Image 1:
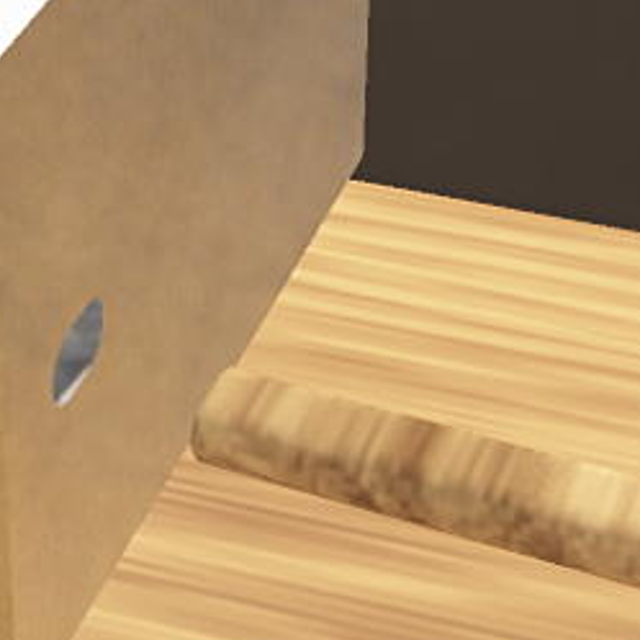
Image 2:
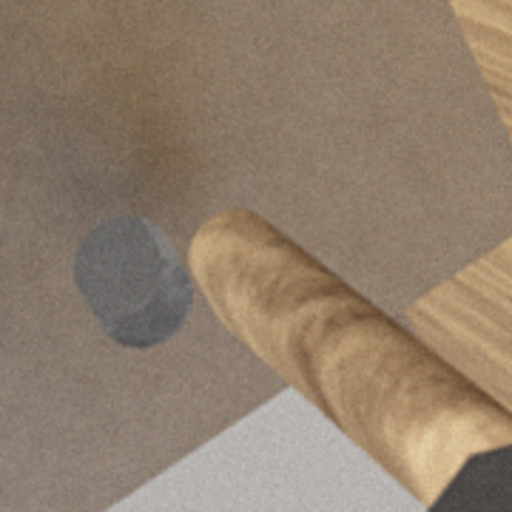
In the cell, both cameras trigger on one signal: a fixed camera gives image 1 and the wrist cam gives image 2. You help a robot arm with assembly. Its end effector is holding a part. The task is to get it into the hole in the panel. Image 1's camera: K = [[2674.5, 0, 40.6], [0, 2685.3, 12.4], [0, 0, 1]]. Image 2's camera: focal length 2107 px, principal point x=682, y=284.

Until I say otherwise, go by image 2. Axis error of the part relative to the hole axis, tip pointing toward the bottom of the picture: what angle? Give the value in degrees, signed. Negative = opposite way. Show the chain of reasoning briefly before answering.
Tip at x=240, y=268
20 mm back along its center line: x=382, y=388
If it were straight, that would be at x=377, y=389
The difference has a component of 0.2 px toward the bottom of the picture
At about 15.64 px/mm, that's 0.2 / 15.64 = 0.0 mm
Its rear end leans asin(0.0 / 20) = 0° that way
=> 0
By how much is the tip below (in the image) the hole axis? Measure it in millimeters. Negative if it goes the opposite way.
-4.1
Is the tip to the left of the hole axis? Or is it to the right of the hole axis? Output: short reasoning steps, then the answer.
Tip at x=240, y=268, hole at x=134, y=283
Gap along the axis ≈ 10.4 mm
Pushed straight in, it lands at x=180, y=216
Its miss has a component of 53.3 px to the right
Scale that way ≈ 14.53 px/mm
Offset = 53.3 / 14.53 = 3.7 mm
=> Right
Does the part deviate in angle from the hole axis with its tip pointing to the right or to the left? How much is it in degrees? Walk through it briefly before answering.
Tip at x=240, y=268
20 mm back along its center line: x=382, y=388
If it were straight, that would be at x=377, y=389
The difference has a component of 4.5 px to the right
At about 16.56 px/mm, that's 4.5 / 16.56 = 0.3 mm
Its rear end leans asin(0.3 / 20) = 1° that way, so its tip points to the left
=> 1° left
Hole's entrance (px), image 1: x=78, y=352
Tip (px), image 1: x=209, y=412
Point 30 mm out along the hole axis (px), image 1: x=435, y=445
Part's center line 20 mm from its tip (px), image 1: x=446, y=479
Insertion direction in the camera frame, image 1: [-0.91, -0.19, 0.37]
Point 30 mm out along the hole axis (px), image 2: x=320, y=466
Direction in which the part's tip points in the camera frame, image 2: [-0.56, -0.35, 0.75]
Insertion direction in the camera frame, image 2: [-0.55, -0.35, 0.76]
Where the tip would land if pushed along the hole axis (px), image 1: x=91, y=381
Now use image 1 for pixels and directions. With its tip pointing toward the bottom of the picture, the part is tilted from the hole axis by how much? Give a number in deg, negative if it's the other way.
-1
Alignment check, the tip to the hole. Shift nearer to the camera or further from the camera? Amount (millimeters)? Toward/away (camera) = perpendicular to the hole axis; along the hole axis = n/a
5.1 mm nearer
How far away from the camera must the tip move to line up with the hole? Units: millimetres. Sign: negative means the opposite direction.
-5.1
